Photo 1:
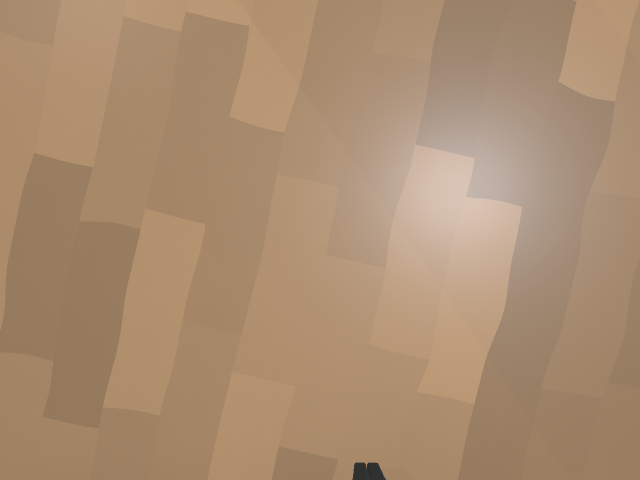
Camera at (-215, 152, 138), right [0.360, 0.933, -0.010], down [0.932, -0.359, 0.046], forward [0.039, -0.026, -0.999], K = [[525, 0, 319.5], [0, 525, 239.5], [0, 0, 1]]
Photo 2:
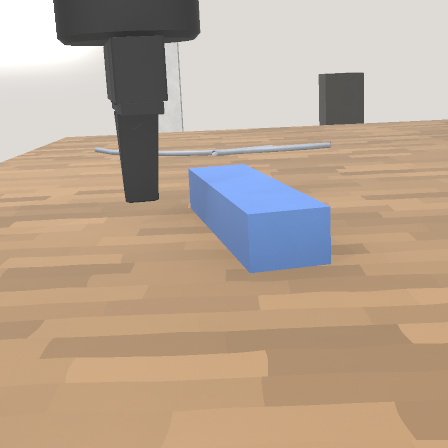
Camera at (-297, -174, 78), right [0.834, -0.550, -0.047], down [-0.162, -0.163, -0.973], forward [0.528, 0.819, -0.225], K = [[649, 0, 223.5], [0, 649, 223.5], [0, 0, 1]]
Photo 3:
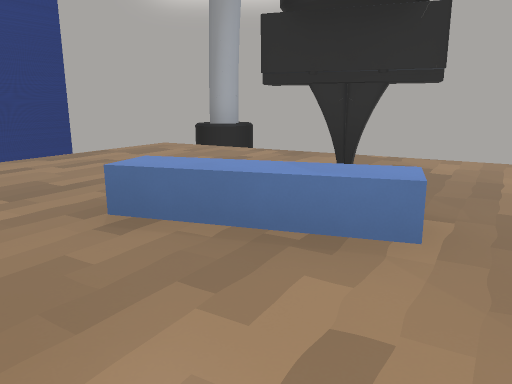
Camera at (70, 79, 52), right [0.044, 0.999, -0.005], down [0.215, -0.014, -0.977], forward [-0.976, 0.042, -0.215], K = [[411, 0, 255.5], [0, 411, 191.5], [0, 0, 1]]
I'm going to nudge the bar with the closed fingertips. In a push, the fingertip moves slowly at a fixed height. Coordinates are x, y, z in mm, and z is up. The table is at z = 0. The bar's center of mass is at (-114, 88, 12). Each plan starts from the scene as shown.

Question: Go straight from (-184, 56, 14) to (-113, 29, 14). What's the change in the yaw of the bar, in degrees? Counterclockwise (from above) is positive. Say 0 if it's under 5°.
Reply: 31

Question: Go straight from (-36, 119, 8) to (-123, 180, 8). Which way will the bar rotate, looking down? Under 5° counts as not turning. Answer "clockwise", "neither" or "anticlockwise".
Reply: anticlockwise

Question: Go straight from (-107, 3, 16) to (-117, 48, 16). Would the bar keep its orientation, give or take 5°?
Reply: No.

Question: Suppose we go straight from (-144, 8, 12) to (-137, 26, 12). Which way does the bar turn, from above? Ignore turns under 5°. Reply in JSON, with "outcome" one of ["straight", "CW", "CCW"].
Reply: {"outcome": "straight"}
